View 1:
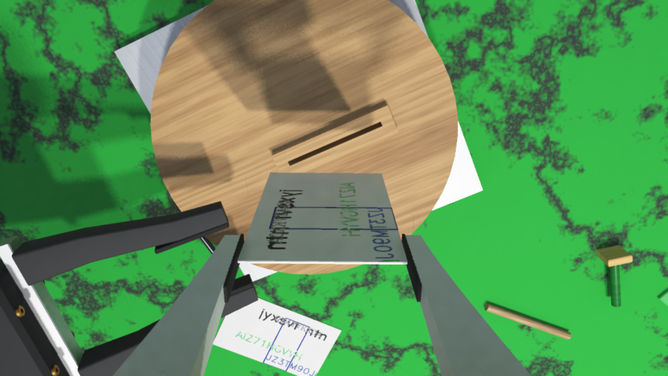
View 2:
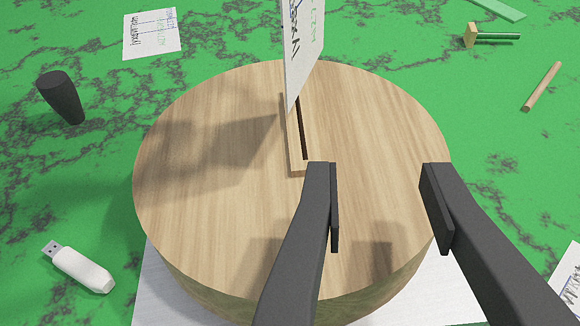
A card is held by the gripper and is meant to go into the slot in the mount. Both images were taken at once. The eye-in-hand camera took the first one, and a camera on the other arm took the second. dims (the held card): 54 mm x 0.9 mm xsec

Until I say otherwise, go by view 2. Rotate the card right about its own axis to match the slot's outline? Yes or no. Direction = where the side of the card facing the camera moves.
Yes

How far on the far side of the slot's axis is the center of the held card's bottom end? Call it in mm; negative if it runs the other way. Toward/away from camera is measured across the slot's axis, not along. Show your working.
View 2: tip at (306, 78), slot at (300, 122)
View 1: tip at (326, 173), slot at (334, 144)
Let g be the gap along the axis, d the offset away from view 2's camera, and s the offset to the right in view 2
s ≈ 3.6 mm
In view 2 it looks 21.4 mm out along the axis: 0.73 g + 0.69 d - 0.01 s = 21.4
In view 1 it looks -4.3 mm across the axis (right is positive): 0.95 d + 0.31 s = -4.3
Solving: g = 34.8 mm, d = -5.7 mm
Answer: -5.7

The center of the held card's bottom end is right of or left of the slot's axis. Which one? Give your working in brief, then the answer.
Tip at (306, 78), slot at (300, 122)
Gap along the axis ≈ 35.0 mm
Pushed straight in, it lands at (306, 129)
Its miss has a component of 6.3 px right
Scale that way ≈ 1.78 px/mm
Offset = 6.3 / 1.78 = 3.5 mm
Answer: Right
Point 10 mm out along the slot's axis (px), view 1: (334, 149)
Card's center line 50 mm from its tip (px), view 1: (324, 216)
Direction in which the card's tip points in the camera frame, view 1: [0.00, -0.36, 0.93]
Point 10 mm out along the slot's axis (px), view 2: (300, 109)
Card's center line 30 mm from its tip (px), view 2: (306, 21)
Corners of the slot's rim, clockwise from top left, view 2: (293, 91), (298, 91), (308, 159), (302, 160)
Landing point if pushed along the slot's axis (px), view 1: (326, 153)
